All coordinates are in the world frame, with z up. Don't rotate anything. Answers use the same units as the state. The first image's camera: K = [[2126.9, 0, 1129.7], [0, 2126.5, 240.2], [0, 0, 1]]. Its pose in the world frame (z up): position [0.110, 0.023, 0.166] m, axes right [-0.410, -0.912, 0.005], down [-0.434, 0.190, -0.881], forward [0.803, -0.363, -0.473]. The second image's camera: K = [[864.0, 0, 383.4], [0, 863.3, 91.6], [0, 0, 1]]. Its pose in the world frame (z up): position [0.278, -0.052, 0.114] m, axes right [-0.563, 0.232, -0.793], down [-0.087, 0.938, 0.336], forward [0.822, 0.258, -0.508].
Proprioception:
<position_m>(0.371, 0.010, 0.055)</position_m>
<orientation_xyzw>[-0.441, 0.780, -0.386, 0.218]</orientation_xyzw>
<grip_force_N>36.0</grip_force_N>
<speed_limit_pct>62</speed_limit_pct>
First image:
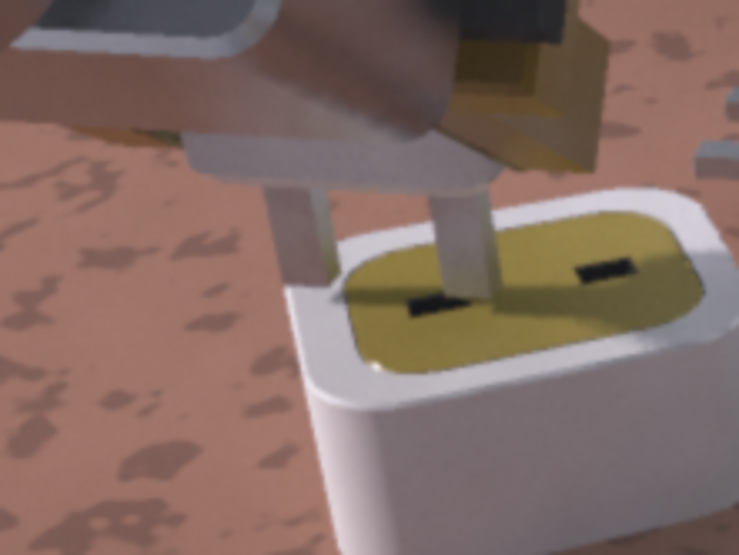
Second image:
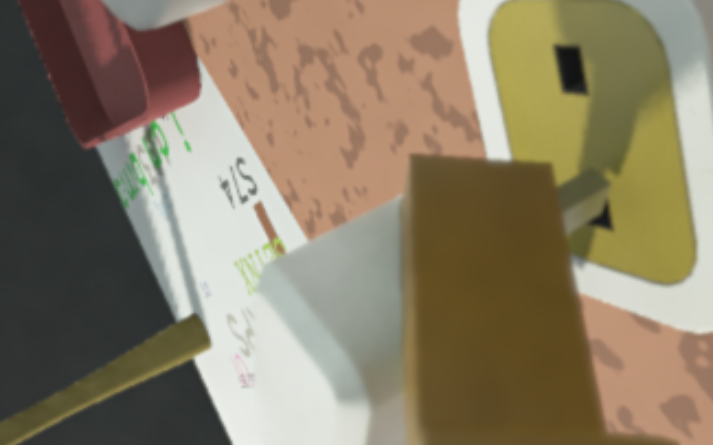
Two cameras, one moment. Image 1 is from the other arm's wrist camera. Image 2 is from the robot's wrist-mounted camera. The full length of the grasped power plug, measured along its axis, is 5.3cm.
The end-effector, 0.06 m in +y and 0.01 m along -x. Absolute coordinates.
(0.361, 0.070, 0.055)

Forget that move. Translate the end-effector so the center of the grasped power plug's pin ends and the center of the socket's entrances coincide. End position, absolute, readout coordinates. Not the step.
(0.369, -0.006, 0.053)
